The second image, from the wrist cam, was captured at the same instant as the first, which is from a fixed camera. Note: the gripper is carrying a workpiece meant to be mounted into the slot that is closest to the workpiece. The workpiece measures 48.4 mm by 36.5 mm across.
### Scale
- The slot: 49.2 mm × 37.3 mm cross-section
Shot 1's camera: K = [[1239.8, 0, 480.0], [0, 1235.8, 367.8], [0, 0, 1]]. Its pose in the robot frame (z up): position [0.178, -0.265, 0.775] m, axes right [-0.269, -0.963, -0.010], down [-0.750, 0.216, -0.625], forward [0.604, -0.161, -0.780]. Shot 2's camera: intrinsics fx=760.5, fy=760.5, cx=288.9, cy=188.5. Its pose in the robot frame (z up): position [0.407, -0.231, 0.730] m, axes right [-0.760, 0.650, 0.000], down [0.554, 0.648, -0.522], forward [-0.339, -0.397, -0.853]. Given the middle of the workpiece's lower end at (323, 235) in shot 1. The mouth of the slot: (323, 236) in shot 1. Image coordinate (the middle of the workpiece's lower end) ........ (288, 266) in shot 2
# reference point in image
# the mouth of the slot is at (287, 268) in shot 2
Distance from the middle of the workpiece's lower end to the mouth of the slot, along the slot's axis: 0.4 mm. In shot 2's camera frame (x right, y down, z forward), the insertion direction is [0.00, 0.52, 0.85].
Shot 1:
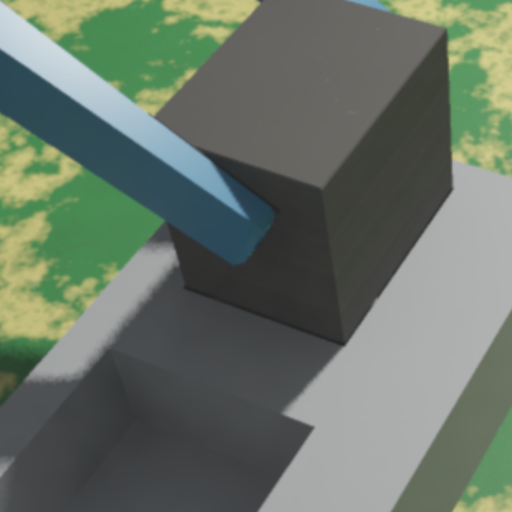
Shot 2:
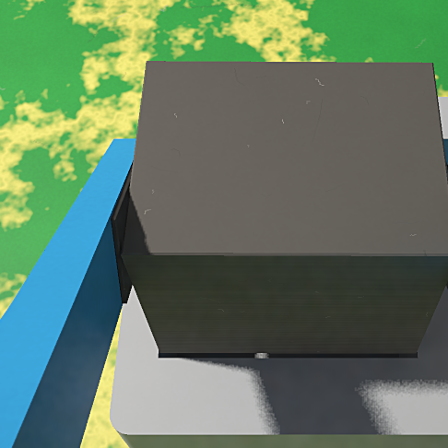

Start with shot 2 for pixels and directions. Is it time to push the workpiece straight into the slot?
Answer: Yes. It's lined up and straight, so guide it straight in.

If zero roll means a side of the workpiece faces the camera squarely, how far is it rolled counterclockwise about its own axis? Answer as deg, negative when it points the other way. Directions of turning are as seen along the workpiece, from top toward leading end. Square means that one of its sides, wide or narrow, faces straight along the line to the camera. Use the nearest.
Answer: 1
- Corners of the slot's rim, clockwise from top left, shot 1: (304, 140), (454, 187), (344, 347), (182, 288)
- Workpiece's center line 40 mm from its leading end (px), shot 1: (300, 82)
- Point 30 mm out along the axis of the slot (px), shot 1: (306, 124)
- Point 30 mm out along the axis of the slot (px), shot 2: (287, 191)
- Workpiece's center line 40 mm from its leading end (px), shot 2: (289, 154)
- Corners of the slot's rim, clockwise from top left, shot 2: (173, 189), (402, 189), (417, 357), (157, 357)
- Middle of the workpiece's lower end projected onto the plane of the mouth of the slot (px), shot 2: (288, 267)
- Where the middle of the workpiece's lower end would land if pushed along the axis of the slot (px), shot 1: (324, 236)
